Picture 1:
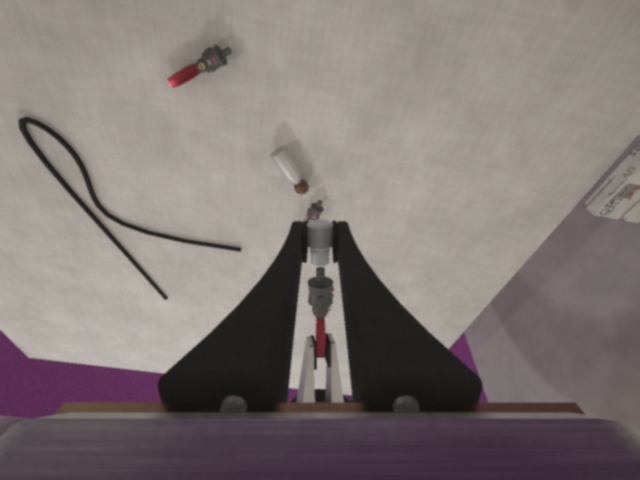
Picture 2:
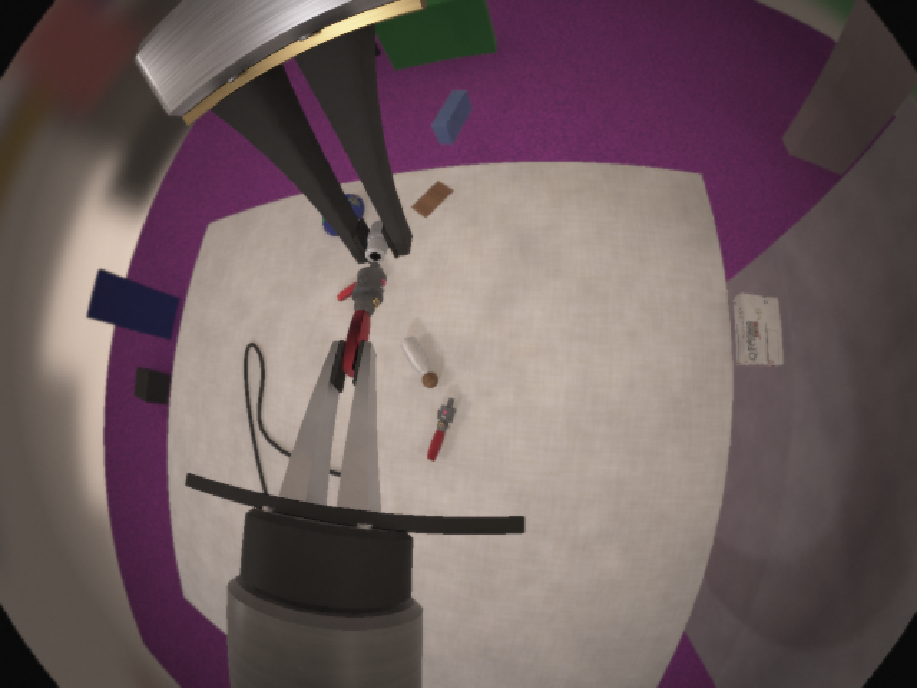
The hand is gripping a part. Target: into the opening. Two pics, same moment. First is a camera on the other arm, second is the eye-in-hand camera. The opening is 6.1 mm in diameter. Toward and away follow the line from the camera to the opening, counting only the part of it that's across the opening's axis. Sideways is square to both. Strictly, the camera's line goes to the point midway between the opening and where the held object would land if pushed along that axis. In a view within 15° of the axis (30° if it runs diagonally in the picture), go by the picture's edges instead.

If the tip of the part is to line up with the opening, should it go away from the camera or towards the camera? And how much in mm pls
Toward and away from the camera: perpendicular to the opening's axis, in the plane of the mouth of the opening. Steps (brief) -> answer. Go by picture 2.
Picture 2: tip at [375, 265], opening at [375, 256]
Picture 1: tip at [320, 268], opening at [319, 262]
Let g be the gap along the axis, d the offset away from picture 2's camera, and s the offset to the right in picture 2
s ≈ 1.2 mm
In picture 2 it looks 4.2 mm out along the axis: 0.71 g + 0.71 d = 4.2
In picture 1 it looks 3.5 mm out along the axis: 0.9 g - 0.36 d - 0.24 s = 3.5
Solving: g = 4.7 mm, d = 1.2 mm
Answer: 1.2 mm towards

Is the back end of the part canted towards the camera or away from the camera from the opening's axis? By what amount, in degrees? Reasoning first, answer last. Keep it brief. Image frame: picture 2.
Tip at [375, 265]
50 mm back along its center line: [355, 347]
If it were straight, that would be at [355, 347]
The difference has a component of 0.0 px away from the camera
At about 1.13 px/mm, that's 0.0 / 1.13 = 0.0 mm
Its back end leans asin(0.0 / 50) = 0° that way
Answer: 0 deg
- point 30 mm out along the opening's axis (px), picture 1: [319, 307]
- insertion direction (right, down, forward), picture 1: [0.00, -0.93, -0.36]
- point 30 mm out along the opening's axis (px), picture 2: [363, 300]
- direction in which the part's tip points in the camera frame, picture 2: [0.02, -0.85, 0.53]
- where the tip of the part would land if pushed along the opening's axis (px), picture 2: [376, 258]
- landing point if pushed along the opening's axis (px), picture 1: [320, 261]
